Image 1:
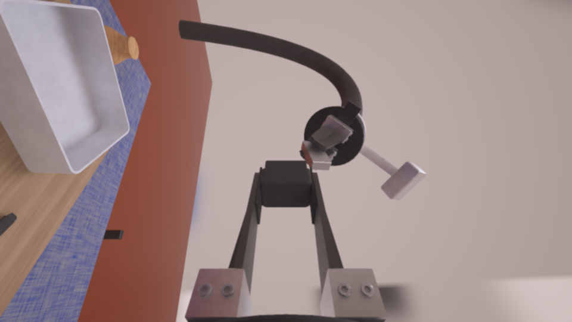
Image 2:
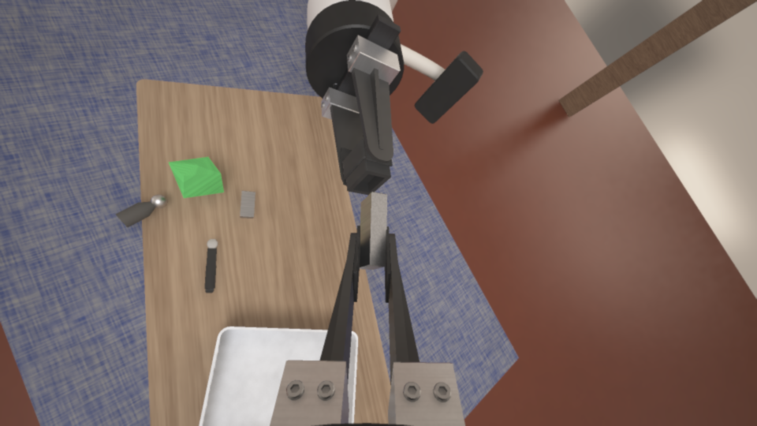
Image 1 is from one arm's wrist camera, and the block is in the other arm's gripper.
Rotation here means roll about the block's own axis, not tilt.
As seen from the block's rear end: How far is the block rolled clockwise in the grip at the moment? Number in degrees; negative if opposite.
+20
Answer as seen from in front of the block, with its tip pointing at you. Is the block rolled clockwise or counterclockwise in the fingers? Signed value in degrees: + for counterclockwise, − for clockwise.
+20
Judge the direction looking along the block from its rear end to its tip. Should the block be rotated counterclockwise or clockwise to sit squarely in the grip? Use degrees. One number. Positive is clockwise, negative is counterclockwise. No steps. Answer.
-20
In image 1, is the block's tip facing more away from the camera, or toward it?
toward
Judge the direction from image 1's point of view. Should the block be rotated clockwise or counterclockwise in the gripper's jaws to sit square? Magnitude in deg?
clockwise, 20°
